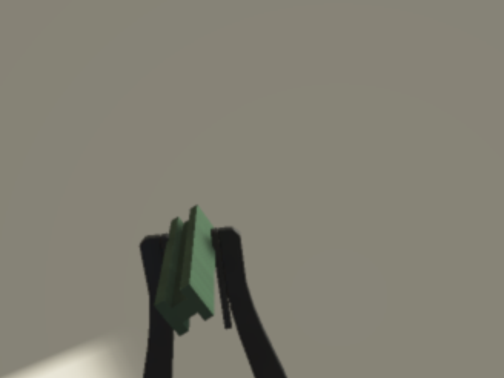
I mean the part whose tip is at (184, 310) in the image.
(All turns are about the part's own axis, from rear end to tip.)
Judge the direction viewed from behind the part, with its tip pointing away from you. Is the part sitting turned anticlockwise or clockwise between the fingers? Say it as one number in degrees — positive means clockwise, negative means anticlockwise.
27

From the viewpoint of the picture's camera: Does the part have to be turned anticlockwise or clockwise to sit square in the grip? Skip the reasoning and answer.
clockwise

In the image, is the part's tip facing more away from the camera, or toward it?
toward
